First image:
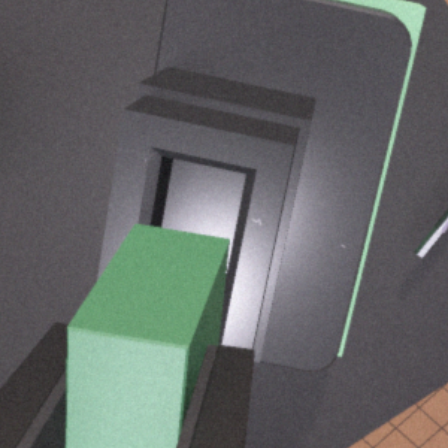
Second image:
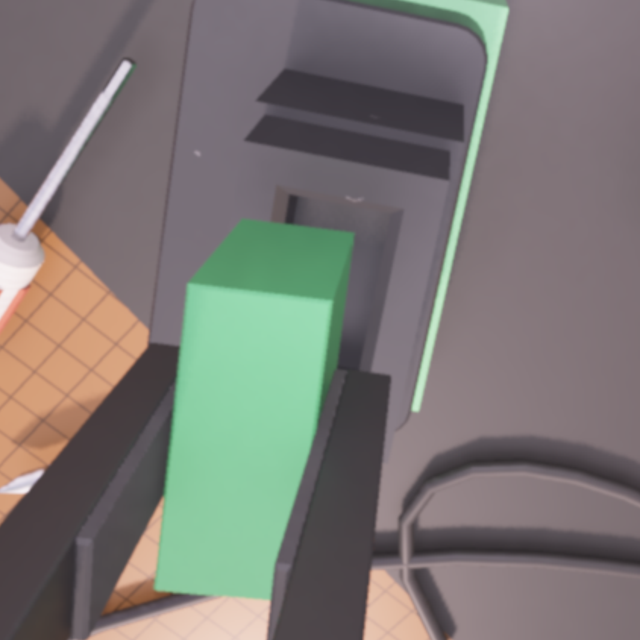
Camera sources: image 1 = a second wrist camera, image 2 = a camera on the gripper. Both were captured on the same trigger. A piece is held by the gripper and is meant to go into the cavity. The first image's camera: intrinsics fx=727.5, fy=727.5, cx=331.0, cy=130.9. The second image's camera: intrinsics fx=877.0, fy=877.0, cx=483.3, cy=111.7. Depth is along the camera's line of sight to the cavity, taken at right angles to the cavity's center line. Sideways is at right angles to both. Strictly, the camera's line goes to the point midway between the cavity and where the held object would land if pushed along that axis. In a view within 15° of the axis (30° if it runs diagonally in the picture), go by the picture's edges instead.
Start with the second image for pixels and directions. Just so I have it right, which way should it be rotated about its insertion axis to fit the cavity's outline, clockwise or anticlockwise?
Clockwise
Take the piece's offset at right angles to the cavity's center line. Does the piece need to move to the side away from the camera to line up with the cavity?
Yes
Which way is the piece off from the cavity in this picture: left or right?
left
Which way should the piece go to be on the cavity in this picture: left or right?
right
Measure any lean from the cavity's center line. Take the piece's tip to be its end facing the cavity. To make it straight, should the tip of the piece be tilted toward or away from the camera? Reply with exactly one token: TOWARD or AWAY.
TOWARD
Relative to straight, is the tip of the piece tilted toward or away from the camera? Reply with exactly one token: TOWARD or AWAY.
AWAY
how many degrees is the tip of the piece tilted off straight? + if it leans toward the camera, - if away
-8°
